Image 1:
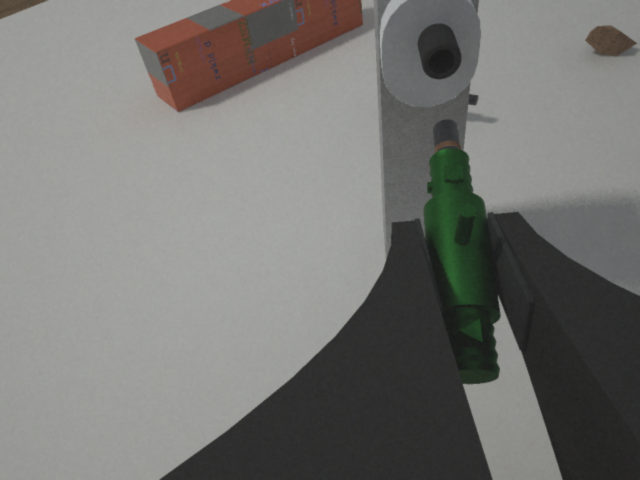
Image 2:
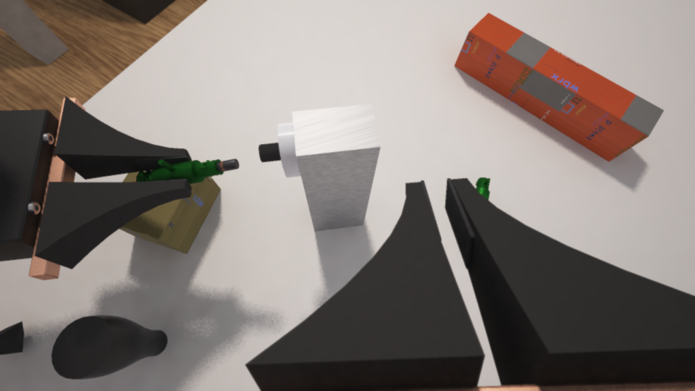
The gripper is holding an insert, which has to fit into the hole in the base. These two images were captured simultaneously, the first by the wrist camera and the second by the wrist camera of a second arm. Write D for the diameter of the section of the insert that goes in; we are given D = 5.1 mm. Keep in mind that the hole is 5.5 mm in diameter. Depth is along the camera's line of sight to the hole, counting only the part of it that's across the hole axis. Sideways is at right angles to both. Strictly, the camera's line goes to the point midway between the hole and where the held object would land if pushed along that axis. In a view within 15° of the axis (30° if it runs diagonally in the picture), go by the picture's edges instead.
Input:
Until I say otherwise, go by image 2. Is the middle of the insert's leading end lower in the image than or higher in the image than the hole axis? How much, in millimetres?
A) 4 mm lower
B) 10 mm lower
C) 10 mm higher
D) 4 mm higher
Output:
A
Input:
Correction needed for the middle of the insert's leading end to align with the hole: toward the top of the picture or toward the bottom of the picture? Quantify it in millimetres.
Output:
up, 4 mm
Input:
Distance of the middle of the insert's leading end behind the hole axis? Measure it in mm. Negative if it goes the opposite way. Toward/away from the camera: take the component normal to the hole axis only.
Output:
7
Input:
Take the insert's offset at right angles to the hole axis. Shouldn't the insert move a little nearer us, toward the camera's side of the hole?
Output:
Yes
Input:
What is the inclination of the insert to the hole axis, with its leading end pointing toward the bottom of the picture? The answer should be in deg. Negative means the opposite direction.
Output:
-4
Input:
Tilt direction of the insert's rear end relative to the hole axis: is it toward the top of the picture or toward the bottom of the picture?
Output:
down
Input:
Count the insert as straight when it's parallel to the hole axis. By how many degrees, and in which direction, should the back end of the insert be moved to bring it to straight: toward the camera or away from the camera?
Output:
13°, toward the camera
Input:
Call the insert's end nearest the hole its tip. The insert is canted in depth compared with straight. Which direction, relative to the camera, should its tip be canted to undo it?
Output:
Away from the camera
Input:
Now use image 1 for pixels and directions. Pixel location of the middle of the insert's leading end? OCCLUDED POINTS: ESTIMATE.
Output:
[445, 127]
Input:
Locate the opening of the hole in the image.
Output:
[442, 62]
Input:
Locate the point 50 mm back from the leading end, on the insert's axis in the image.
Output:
[469, 366]
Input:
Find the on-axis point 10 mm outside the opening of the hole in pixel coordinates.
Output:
[448, 85]
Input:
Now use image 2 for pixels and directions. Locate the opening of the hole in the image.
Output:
[260, 153]
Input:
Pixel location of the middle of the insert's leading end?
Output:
[236, 163]
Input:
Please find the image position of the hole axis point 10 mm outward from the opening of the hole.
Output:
[238, 155]
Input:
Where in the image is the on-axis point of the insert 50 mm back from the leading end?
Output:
[145, 181]
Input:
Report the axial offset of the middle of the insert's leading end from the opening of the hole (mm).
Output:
13 mm
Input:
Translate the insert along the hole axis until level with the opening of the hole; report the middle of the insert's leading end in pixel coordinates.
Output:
[263, 160]
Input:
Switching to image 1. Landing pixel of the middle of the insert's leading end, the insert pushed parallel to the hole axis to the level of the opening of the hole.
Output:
[437, 95]
